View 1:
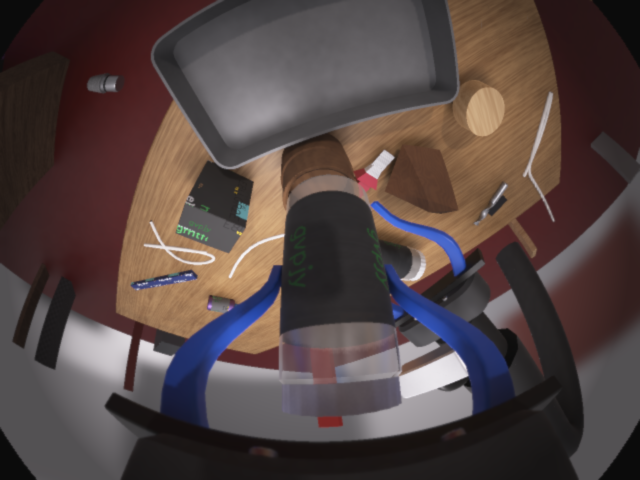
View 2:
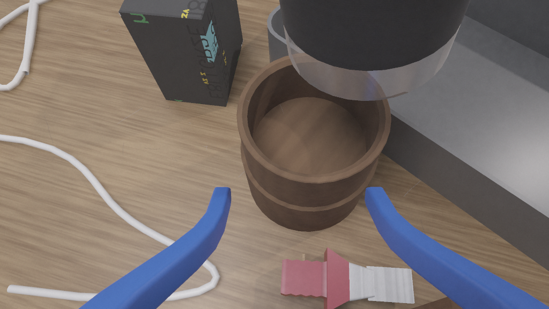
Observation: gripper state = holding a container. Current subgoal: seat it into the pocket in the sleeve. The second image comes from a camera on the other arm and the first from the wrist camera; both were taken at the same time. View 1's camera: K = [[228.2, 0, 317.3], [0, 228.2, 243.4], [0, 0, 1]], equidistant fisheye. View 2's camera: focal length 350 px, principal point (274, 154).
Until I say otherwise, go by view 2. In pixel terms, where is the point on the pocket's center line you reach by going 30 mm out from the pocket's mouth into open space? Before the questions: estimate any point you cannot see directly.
(318, 62)

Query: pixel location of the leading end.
(365, 39)

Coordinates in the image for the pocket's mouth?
(313, 111)

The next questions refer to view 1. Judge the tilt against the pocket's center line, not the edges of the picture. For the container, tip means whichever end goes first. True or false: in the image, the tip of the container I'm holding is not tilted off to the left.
True

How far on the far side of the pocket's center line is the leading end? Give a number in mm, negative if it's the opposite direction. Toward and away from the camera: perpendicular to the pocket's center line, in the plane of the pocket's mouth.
-18.5

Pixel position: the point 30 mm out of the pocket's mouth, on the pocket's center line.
(326, 225)

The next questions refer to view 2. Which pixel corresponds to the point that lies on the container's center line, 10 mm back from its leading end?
(367, 16)

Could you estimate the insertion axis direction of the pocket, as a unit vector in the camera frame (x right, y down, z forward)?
[0.03, 0.43, 0.90]

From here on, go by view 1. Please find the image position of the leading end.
(327, 205)

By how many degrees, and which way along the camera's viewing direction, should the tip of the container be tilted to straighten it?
4.5° away from the camera

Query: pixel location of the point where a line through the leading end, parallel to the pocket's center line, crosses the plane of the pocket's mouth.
(322, 180)

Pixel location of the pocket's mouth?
(321, 199)

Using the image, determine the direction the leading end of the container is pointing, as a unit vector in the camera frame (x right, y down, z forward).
[-0.03, -0.81, 0.58]

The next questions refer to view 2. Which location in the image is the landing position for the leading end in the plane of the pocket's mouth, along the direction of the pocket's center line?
(350, 92)

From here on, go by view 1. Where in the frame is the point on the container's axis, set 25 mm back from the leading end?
(330, 234)
